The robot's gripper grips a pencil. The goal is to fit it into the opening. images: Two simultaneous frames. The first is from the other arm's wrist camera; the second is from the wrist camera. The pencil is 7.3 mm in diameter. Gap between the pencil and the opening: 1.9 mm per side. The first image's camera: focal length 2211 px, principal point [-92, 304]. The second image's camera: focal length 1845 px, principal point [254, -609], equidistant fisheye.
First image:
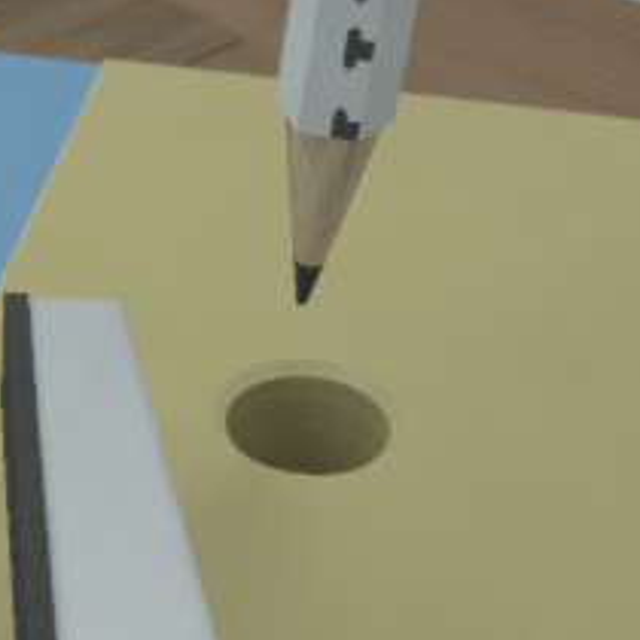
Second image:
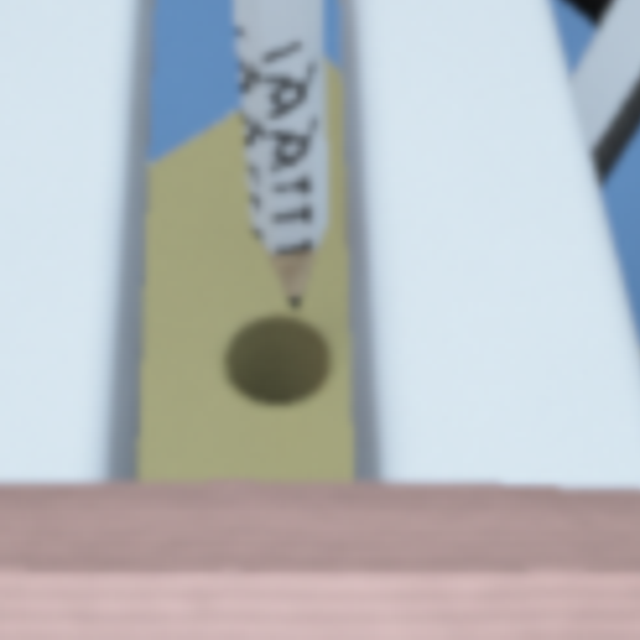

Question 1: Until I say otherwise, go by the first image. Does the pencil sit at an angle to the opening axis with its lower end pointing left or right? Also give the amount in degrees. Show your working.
Lower end at [301, 302]
20 mm back along its center line: [347, 34]
If it were straight, that would be at [324, 30]
The difference has a component of 23.7 px right
At about 16.93 px/mm, that's 23.7 / 16.93 = 1.4 mm
Its top leans asin(1.4 / 20) = 4° that way, so its lower end points left
So: Left, 4°

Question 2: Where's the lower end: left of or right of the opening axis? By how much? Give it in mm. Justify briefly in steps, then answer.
Lower end at [301, 302], opening at [308, 415]
Gap along the axis ≈ 10.3 mm
Pushed straight in, it lands at [291, 426]
Its miss has a component of 15.5 px left
Scale that way ≈ 14.89 px/mm
Offset = 15.5 / 14.89 = 1.0 mm
So: Left, 1.0 mm

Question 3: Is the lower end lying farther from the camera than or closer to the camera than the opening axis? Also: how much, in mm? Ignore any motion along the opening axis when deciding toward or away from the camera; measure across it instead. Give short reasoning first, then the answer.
The first image: lower end at [301, 302], opening at [308, 415]
The second image: lower end at [295, 307], opening at [277, 356]
Let g be the gap along the axis, d the offset away from the first image's camera, and s the offset to the right in the first image
s ≈ -1.0 mm
In the first image it looks 7.3 mm out along the axis: 0.79 g + 0.61 d = 7.3
In the second image it looks 5.0 mm out along the axis: 0.46 g - 0.62 d + 0.63 s = 5.0
Solving: g = 10.3 mm, d = -1.4 mm
So: Closer, 1.4 mm
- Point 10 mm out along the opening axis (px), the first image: [318, 295]
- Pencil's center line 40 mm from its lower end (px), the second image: [281, 58]
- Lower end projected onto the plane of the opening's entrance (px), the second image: [294, 353]

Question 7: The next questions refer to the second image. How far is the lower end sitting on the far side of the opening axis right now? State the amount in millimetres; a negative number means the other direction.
0.3

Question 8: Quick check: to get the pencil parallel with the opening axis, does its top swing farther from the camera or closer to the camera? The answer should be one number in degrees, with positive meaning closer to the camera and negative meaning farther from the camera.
4

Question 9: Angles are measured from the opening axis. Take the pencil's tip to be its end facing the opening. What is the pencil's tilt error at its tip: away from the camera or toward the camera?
The tip is off by 4° toward the camera.

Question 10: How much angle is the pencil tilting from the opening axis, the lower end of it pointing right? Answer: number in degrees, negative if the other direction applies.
2

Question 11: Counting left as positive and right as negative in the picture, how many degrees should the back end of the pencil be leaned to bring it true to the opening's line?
-2°
